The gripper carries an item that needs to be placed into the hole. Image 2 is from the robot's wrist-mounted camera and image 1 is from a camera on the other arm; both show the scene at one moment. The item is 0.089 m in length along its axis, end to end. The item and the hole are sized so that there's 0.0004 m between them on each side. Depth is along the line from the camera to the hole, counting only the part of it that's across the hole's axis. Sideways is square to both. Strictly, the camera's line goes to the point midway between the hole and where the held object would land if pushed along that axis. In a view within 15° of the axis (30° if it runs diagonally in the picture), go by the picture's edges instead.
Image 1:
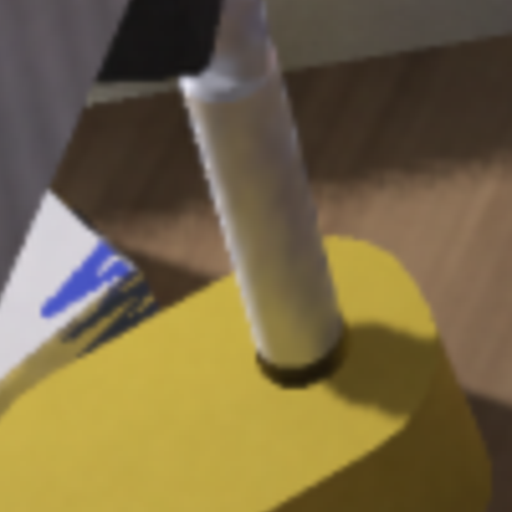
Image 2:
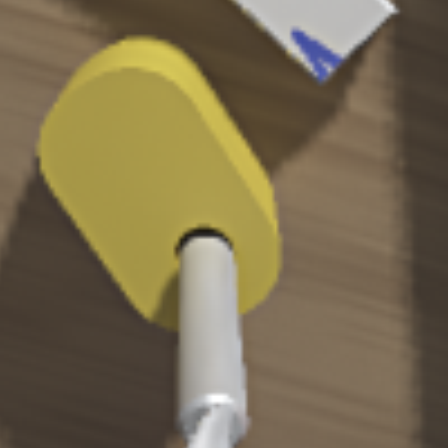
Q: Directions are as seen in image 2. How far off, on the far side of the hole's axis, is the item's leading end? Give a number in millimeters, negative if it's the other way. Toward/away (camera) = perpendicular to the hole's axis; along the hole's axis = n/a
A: 0
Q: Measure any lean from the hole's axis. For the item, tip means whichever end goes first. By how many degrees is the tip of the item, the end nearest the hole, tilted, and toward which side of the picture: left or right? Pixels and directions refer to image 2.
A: 2.0° to the left
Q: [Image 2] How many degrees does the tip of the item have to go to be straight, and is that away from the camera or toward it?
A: 4.7°, away from the camera
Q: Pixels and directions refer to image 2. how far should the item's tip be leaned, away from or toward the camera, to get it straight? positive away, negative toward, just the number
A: +4.7°
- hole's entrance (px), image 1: (304, 345)
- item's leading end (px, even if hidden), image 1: (299, 332)
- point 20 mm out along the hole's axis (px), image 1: (247, 224)
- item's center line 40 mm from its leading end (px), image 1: (226, 59)
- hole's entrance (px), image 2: (204, 254)
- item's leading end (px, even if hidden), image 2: (206, 259)
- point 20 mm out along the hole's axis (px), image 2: (201, 313)
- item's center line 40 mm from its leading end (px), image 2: (212, 426)
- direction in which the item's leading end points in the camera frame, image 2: [-0.03, -0.54, 0.84]
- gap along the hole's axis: 2 mm
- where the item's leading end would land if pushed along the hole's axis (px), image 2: (206, 254)
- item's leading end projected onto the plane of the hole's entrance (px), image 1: (304, 342)
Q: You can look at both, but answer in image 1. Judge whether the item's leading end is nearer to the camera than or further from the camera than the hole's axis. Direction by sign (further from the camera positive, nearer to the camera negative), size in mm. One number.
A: 0
